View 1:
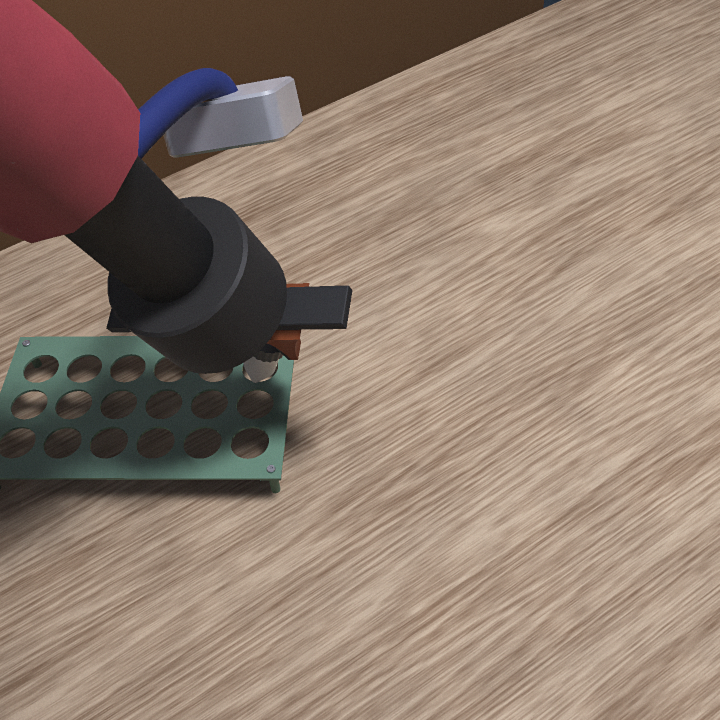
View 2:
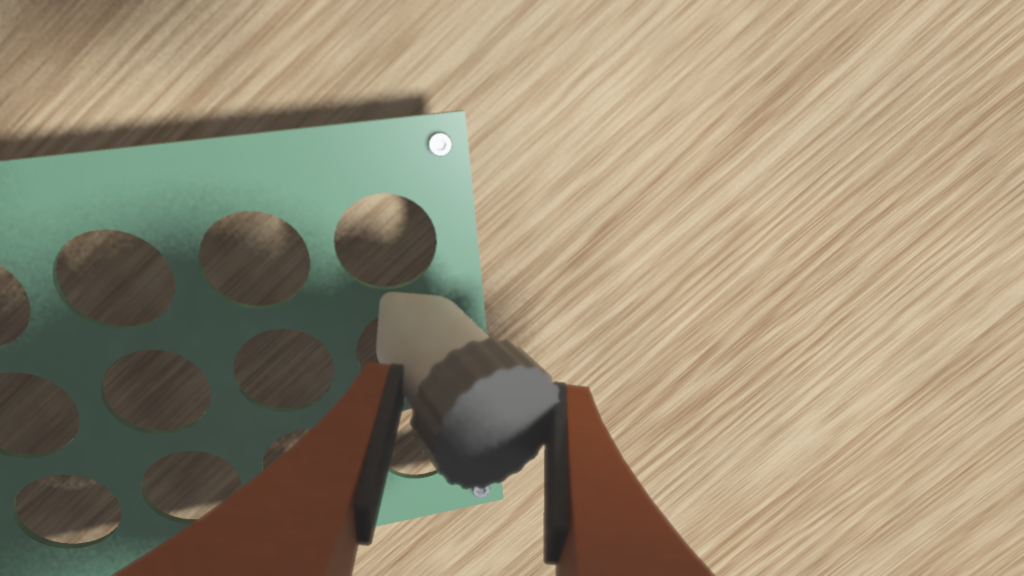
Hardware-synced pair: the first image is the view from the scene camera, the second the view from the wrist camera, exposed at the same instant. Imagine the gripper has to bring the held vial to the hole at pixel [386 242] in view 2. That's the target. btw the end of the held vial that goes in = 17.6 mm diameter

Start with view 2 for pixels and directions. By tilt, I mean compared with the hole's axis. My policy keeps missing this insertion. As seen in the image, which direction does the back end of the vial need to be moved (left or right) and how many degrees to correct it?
Left, 18.7 degrees
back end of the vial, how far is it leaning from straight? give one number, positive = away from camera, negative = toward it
+4.6°
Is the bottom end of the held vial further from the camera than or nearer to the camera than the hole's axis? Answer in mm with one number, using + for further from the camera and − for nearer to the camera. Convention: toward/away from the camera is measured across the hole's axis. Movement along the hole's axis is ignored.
11
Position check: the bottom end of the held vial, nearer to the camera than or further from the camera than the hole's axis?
further
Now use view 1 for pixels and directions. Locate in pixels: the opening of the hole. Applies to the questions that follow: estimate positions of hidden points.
(260, 367)
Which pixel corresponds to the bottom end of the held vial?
(254, 379)
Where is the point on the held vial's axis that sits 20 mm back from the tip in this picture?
(261, 360)
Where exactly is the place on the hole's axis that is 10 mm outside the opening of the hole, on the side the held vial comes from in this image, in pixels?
(257, 356)
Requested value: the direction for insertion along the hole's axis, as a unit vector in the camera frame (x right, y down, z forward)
[0.06, 0.63, 0.77]
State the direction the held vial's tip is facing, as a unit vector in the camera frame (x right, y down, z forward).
[-0.26, 0.52, 0.81]
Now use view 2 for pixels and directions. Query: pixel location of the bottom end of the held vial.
(390, 301)
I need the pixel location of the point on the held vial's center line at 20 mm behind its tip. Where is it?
(431, 349)
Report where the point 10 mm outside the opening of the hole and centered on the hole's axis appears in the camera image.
(388, 260)
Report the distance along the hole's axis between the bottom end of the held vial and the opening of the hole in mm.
4 mm
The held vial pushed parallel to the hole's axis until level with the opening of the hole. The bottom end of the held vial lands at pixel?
(389, 294)
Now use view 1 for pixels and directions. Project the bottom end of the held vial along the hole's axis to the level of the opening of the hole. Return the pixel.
(255, 383)
